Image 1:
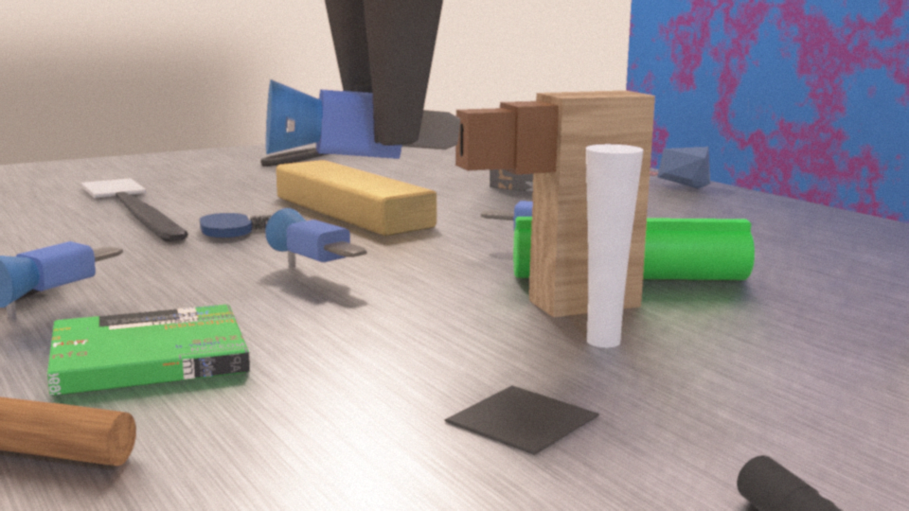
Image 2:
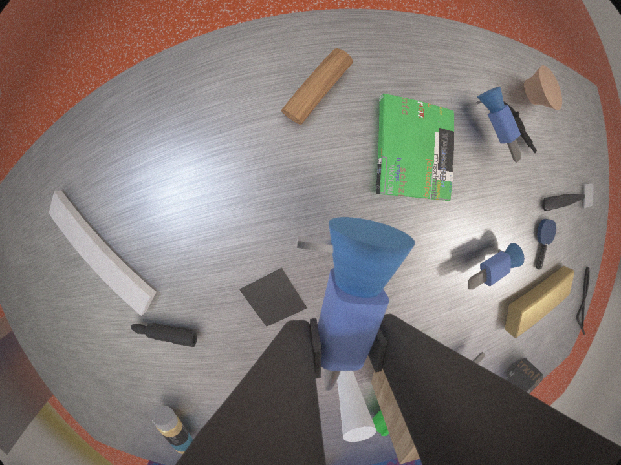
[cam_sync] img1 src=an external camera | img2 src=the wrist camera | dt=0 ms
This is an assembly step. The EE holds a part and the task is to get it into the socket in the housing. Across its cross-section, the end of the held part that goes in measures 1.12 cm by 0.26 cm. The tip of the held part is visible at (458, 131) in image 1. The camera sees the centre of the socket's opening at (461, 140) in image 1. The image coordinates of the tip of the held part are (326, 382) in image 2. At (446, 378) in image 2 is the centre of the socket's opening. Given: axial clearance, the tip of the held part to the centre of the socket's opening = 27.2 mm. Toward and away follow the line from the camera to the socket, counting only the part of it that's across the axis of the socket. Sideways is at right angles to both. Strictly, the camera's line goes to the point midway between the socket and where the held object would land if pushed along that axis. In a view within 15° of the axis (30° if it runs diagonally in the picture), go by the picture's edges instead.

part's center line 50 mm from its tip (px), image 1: (284, 118)
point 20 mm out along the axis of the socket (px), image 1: (409, 142)
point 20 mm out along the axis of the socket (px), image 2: (458, 349)
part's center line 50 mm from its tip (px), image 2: (368, 247)
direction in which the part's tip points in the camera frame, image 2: [-0.15, 0.93, 0.32]
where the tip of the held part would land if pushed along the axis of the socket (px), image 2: (322, 421)
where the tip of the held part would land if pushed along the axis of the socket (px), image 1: (542, 128)

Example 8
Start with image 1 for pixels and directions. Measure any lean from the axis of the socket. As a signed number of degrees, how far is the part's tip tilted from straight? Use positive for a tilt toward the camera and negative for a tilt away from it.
+7°

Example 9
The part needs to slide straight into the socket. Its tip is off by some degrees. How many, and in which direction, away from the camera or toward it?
7 degrees, toward the camera.

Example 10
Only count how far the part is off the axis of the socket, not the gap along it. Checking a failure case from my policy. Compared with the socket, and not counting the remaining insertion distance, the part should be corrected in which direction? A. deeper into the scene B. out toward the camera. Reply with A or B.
A

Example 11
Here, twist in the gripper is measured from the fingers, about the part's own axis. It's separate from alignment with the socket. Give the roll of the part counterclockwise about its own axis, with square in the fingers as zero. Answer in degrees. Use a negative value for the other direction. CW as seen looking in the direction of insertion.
-1

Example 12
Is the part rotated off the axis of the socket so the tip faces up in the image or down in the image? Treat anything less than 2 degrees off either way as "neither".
down

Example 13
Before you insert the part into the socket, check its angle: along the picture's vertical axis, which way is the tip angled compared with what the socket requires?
Down

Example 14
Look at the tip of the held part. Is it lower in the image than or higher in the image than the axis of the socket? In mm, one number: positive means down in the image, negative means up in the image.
-2.7

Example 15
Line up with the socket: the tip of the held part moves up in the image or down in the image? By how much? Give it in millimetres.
down, 2.7 mm
